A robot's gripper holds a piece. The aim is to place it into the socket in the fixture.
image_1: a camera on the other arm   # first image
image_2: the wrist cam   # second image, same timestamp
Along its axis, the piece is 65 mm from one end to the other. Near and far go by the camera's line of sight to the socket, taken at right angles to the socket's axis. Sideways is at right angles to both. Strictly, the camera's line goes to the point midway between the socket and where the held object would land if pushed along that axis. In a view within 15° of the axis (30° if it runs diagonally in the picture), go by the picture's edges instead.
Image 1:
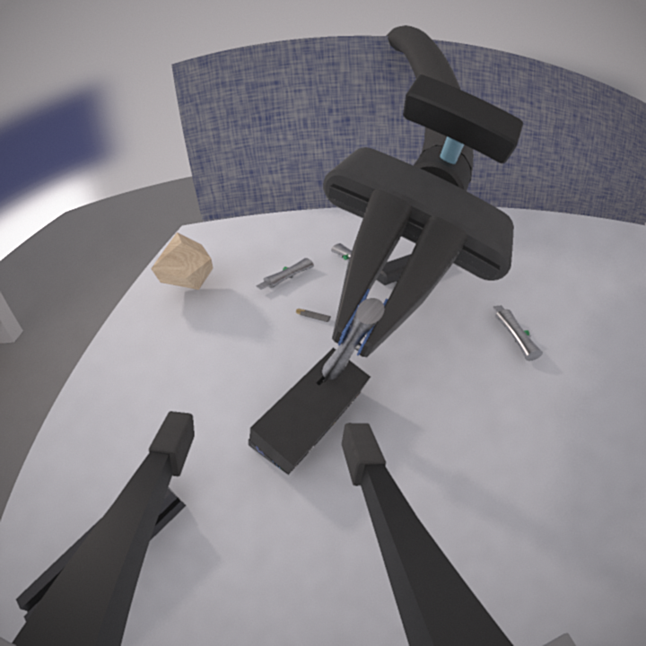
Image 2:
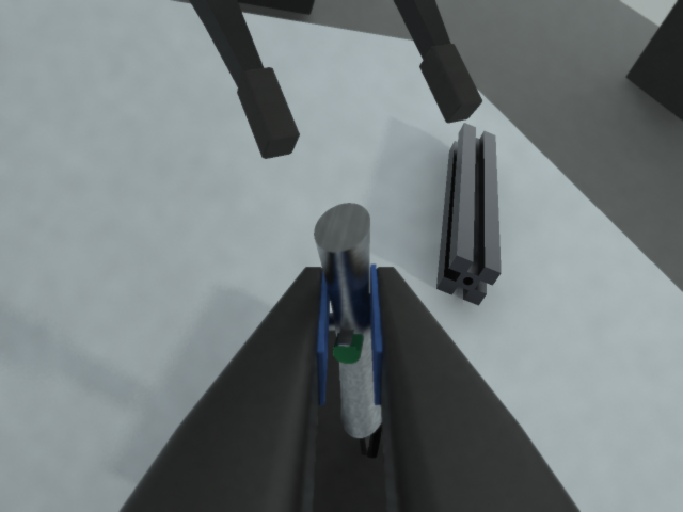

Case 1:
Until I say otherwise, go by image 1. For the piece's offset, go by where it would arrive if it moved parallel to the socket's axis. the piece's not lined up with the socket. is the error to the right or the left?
to the right
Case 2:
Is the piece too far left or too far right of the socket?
right
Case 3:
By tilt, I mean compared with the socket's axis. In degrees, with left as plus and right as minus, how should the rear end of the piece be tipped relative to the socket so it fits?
+4°
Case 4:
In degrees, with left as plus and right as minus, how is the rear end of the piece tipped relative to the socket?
-4°
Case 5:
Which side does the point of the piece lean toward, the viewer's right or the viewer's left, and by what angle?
The viewer's left, 4°
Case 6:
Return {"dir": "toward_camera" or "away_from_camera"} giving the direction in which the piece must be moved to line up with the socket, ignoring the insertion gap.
{"dir": "toward_camera"}
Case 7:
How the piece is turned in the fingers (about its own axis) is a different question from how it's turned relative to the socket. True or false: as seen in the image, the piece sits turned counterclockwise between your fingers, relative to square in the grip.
False
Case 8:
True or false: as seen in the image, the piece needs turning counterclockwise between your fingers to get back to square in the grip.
True
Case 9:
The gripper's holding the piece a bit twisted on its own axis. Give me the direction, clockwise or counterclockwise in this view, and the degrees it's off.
Clockwise, 9°
